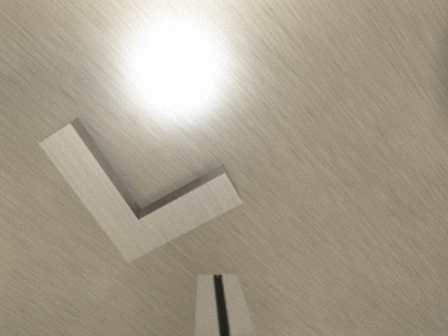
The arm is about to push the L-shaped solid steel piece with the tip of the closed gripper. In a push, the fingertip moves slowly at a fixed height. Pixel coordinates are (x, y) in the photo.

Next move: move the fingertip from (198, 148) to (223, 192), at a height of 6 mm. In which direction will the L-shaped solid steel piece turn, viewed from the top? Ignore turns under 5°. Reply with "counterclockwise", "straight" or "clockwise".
clockwise
